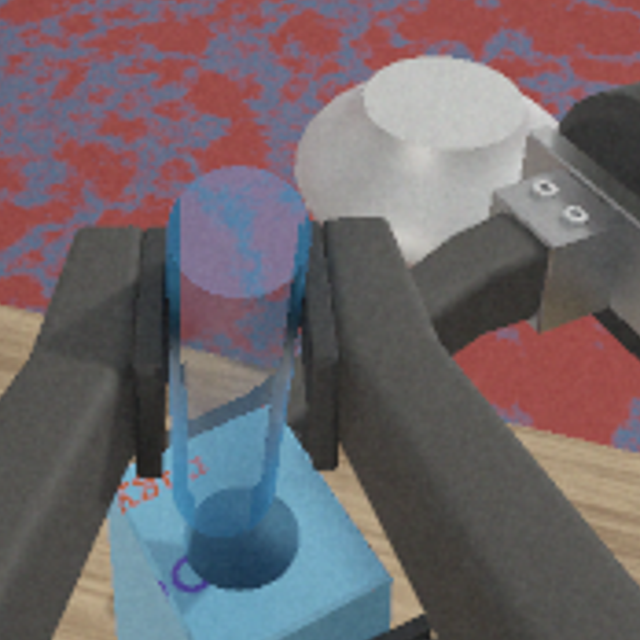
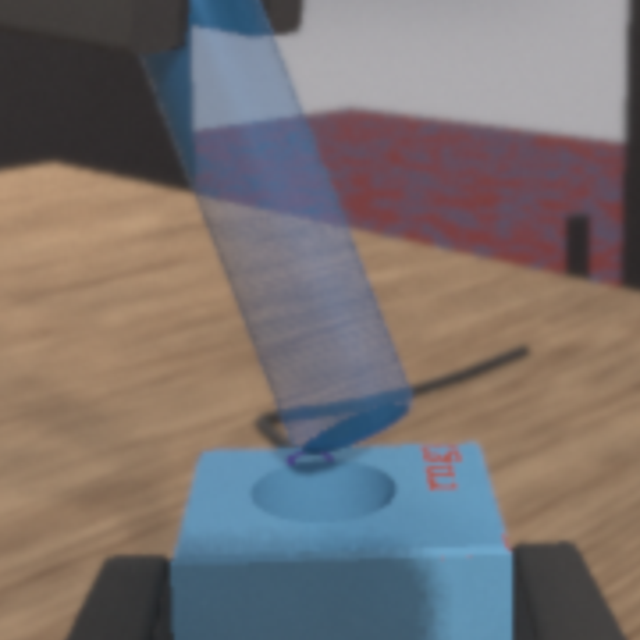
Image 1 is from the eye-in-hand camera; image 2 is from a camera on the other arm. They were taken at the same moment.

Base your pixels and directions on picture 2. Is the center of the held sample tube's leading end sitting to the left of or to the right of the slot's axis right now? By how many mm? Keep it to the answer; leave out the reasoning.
3.2 mm right
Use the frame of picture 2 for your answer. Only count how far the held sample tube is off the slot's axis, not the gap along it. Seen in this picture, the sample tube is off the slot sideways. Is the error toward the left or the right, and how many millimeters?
Toward the right, 3.2 mm
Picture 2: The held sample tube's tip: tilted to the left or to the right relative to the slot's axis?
right
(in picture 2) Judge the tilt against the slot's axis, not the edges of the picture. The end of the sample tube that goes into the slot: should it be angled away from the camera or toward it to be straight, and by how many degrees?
Away from the camera, 8°
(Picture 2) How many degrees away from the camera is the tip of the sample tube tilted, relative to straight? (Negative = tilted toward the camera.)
-8°
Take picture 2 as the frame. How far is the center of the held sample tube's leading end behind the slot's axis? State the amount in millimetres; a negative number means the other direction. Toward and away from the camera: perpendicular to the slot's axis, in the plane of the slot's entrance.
0.6
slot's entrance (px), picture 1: (241, 536)
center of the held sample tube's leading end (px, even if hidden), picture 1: (223, 483)
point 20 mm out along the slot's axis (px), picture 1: (238, 411)
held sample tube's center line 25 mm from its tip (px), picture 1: (228, 398)
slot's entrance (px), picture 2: (323, 489)
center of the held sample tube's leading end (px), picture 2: (356, 428)
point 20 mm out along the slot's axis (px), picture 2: (320, 287)
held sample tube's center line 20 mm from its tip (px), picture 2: (280, 234)
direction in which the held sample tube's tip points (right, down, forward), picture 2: [0.36, 0.93, 0.03]
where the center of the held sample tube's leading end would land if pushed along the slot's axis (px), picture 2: (357, 486)
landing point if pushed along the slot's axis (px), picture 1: (224, 518)
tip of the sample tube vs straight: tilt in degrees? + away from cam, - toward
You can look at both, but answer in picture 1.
+21°
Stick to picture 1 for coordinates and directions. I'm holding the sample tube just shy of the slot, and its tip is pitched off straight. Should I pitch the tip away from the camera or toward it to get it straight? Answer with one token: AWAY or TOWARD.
TOWARD
